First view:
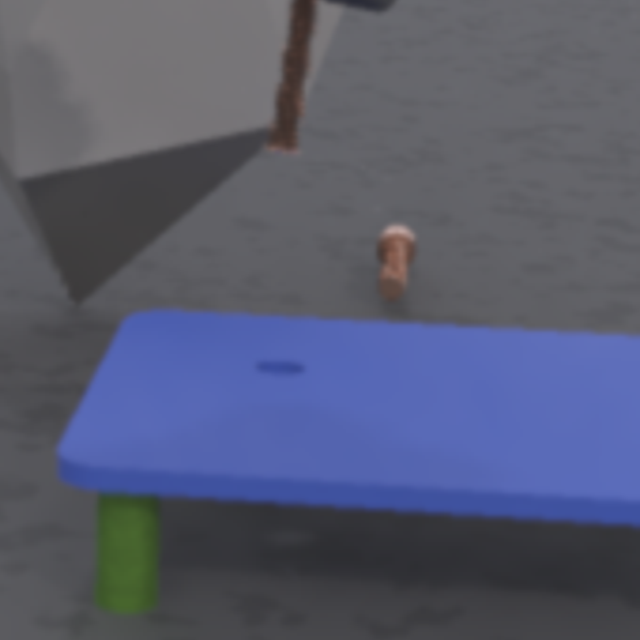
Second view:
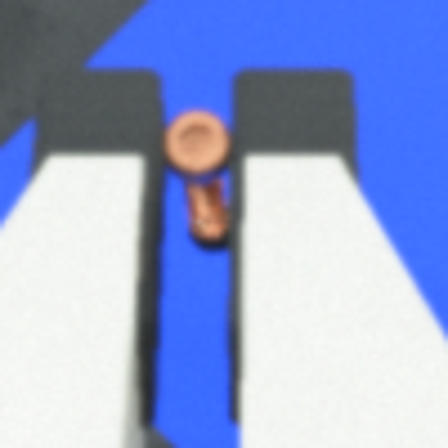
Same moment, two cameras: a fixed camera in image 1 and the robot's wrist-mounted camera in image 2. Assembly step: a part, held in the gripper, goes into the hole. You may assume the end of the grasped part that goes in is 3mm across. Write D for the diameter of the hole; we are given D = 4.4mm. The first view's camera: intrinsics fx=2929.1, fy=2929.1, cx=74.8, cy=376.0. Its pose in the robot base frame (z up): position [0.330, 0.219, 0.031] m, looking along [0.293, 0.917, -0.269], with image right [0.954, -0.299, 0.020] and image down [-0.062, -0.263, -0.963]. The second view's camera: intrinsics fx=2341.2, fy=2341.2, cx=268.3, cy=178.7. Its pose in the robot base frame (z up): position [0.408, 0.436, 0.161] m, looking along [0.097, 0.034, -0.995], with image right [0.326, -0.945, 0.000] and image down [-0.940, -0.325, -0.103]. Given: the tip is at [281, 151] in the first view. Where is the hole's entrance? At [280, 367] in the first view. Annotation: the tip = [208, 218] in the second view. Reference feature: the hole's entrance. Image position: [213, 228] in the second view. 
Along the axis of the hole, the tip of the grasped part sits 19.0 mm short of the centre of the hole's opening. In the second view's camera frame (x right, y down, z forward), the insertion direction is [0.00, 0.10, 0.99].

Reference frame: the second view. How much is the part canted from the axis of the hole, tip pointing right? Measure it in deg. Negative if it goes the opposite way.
1
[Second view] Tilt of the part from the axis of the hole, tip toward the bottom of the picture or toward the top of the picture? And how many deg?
down, 9°
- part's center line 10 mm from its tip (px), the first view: [300, 33]
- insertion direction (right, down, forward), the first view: [-0.02, 0.96, 0.27]
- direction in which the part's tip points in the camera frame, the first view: [-0.15, 0.98, 0.16]
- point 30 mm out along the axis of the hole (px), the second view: [203, 194]
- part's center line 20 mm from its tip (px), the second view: [197, 146]
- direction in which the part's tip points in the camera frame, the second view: [0.01, 0.26, 0.96]
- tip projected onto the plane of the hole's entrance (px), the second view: [214, 238]
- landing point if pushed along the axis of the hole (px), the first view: [273, 369]
